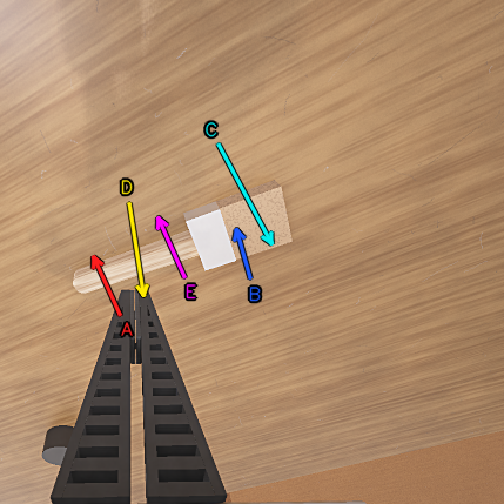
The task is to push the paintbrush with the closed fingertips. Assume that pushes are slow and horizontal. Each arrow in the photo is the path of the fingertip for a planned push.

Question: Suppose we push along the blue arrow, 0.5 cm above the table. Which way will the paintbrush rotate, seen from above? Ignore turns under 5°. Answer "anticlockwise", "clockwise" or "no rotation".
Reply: anticlockwise
